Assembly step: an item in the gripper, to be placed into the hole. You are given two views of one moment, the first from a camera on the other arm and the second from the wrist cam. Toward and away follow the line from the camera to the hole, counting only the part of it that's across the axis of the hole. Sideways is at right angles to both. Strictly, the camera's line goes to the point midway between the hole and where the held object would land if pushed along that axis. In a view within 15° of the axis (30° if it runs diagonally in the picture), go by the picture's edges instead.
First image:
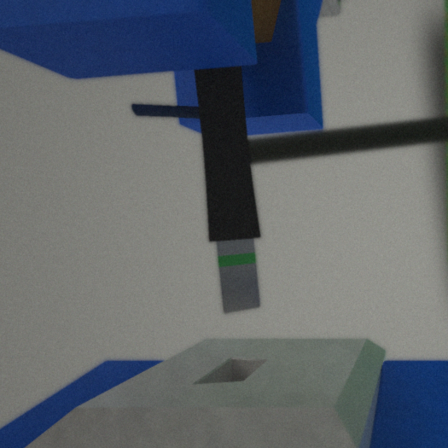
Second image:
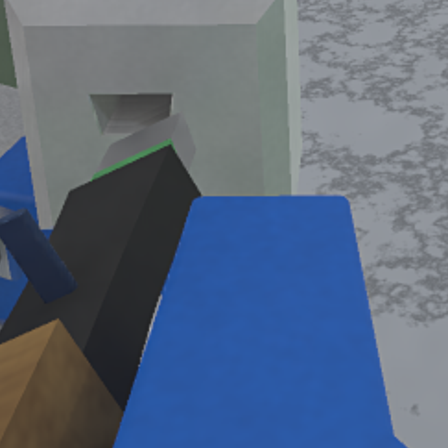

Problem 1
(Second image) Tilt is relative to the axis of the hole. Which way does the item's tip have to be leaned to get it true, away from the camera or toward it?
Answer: Toward
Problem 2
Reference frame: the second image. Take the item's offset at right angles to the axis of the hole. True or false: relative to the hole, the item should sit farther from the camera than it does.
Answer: True
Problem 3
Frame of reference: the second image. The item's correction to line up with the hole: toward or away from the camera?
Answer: Away
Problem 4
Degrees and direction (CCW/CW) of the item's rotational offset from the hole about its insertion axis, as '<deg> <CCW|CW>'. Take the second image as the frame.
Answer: 25.9 CCW
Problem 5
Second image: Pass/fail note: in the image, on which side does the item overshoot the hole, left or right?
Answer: Right
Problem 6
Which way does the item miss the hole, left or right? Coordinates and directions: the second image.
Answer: right
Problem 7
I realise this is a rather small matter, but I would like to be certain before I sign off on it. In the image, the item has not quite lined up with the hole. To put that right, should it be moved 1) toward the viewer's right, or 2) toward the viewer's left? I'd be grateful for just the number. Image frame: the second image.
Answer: 2
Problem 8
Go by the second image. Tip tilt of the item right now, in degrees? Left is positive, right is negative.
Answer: -1.8°
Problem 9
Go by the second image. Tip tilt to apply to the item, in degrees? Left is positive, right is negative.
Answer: +1.8°
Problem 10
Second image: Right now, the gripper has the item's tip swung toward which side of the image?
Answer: Right
